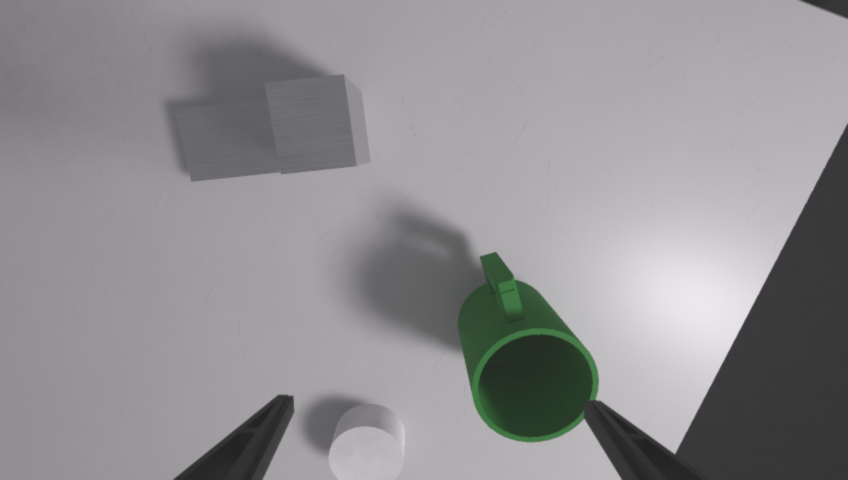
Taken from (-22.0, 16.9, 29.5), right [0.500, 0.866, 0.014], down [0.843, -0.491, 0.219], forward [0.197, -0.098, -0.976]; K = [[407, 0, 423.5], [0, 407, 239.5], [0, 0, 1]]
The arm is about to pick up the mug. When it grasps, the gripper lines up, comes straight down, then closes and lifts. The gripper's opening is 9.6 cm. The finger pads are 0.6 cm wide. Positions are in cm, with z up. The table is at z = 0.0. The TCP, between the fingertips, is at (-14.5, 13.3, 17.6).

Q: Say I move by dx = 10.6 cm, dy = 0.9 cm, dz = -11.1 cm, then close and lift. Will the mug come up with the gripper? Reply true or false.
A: false

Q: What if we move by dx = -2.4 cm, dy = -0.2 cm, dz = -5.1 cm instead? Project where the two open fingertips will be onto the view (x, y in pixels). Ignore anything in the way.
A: (293, 294) and (511, 299)

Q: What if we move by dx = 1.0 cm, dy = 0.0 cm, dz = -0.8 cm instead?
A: (316, 409) and (585, 414)

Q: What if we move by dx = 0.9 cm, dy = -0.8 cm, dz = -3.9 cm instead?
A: (319, 372) and (541, 376)

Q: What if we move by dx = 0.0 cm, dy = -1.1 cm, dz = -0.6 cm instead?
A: (273, 407) and (548, 411)
